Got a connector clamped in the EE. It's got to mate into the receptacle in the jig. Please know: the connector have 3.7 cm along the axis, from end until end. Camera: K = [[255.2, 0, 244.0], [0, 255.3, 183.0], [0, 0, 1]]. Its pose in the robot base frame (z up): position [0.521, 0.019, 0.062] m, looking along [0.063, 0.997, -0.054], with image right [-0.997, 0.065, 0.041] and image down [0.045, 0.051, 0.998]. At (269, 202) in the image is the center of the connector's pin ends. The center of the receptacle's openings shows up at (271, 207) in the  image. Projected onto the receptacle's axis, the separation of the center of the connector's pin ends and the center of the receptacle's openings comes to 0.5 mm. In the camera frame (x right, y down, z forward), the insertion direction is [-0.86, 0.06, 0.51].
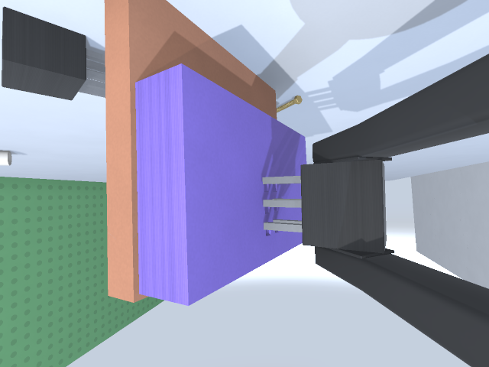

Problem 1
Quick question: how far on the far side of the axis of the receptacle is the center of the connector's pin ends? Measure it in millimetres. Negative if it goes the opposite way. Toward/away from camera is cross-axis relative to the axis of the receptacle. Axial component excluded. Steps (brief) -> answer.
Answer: Tip at (269, 202), receptacle at (271, 207)
Gap along the axis ≈ 0.5 mm
Pushed straight in, it lands at (268, 202)
Its miss has a component of 3.5 px to the near side
Scale that way ≈ 1.14 px/mm
Offset = 3.5 / 1.14 = 3.1 mm
Final answer: -3.1
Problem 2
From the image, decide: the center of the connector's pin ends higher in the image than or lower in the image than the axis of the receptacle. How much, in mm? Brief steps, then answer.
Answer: Tip at (269, 202), receptacle at (271, 207)
Gap along the axis ≈ 0.5 mm
Pushed straight in, it lands at (268, 202)
Its miss has a component of 5.1 px toward the top of the picture
Scale that way ≈ 2.67 px/mm
Offset = 5.1 / 2.67 = 1.9 mm
Final answer: 1.9 mm higher
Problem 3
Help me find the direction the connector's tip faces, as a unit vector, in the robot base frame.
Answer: [0.89, 0.45, -0.04]
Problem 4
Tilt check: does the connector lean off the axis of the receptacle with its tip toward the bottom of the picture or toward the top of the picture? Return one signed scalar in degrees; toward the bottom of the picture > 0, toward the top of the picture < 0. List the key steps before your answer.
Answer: Tip at (269, 202)
30 mm back along its center line: (357, 203)
If it were straight, that would be at (357, 200)
The difference has a component of 3.8 px toward the bottom of the picture
At about 3.24 px/mm, that's 3.8 / 3.24 = 1.2 mm
Its tail end leans asin(1.2 / 30) = 2° that way, so its tip points toward the top of the picture
Final answer: -2
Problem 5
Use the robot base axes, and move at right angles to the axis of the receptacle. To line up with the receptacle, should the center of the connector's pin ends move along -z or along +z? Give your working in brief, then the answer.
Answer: Move toward the bottom of the picture ≈ 1.9 mm, along [0.02, -0.03, 1.00]
Move to the far side ≈ 3.1 mm, along [-0.45, 0.89, 0.04]
z: 1.9 × 1.0 + 3.1 × 0.04 = 2.0 mm
Final answer: +z
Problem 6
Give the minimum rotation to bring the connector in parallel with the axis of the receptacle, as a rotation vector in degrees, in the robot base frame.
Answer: [1, -2, 0]
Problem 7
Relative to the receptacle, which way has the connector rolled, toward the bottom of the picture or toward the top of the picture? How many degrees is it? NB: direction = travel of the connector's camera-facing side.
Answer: 1 deg down
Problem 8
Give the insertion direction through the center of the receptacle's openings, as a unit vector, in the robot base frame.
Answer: [0.89, 0.45, 0.00]
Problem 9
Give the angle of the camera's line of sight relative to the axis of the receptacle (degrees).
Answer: 65
